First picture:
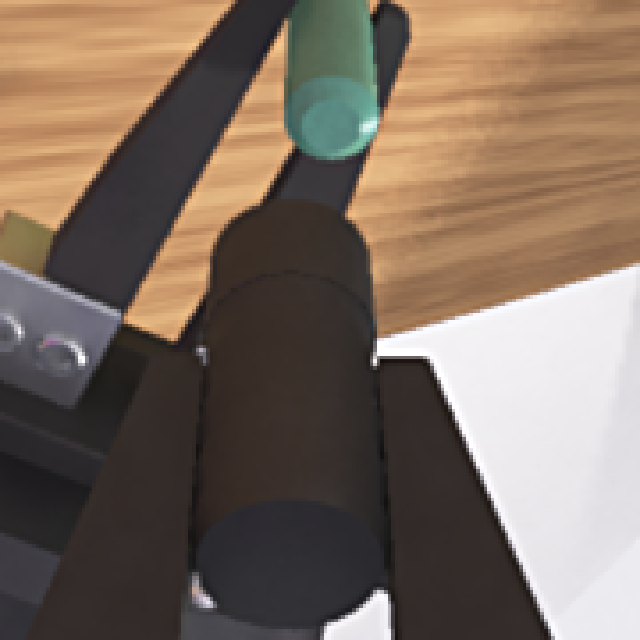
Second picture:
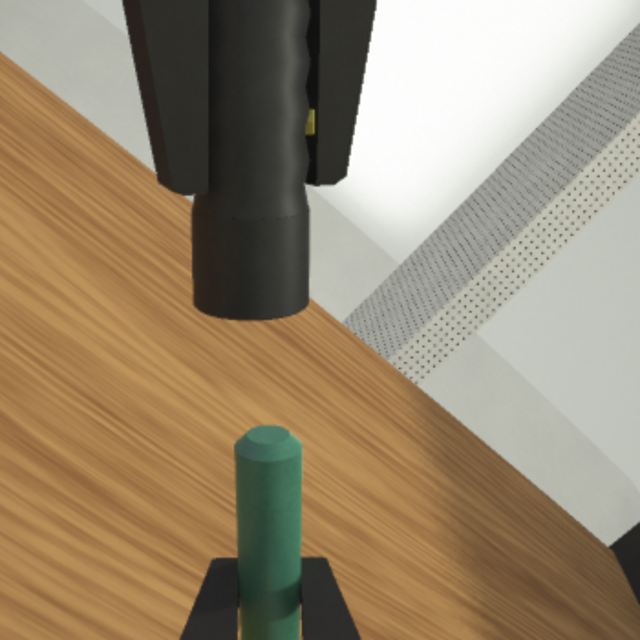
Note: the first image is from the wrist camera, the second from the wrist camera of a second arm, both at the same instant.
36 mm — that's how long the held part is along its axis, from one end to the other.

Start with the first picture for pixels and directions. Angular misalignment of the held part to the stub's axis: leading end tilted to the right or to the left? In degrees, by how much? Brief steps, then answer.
Leading end at (290, 265)
30 mm back along its center line: (289, 505)
If it were straight, that would be at (285, 505)
The difference has a component of 4.4 px to the right
At about 14.81 px/mm, that's 4.4 / 14.81 = 0.3 mm
Its tail end leans asin(0.3 / 30) = 1° that way, so its leading end points to the left
Answer: 1 deg left

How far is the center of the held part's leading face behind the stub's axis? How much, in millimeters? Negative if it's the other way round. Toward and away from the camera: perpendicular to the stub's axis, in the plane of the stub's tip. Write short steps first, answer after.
The first picture: leading end at (290, 265), stub at (331, 126)
The second picture: leading end at (251, 304), stub at (268, 434)
Let g be the gap along the axis, d the offset away from the first picture's camera, and s the offset to the right in the first picture
s ≈ -3.6 mm
In the first picture it looks 11.6 mm out along the axis: 0.48 g + 0.88 d + 0.02 s = 11.6
In the second picture it looks 15.1 mm out along the axis: 0.9 g - 0.39 d + 0.2 s = 15.1
Solving: g = 18.9 mm, d = 3.0 mm
Answer: +3.0

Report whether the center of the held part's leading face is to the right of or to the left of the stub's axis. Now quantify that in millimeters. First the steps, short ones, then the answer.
Leading end at (290, 265), stub at (331, 126)
Gap along the axis ≈ 19.0 mm
Pushed straight on, it lands at (293, 154)
Its miss has a component of 38.4 px to the left
Scale that way ≈ 10.61 px/mm
Offset = 38.4 / 10.61 = 3.6 mm
Answer: 3.6 mm left
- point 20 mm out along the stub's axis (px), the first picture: (334, 241)
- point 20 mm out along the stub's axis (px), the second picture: (266, 285)
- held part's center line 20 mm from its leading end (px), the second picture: (250, 131)
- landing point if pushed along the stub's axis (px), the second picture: (253, 449)

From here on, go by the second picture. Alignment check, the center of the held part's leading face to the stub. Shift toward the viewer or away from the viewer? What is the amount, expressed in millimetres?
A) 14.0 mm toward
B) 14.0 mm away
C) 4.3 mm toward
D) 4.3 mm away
D

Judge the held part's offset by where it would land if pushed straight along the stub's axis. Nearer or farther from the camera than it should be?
nearer
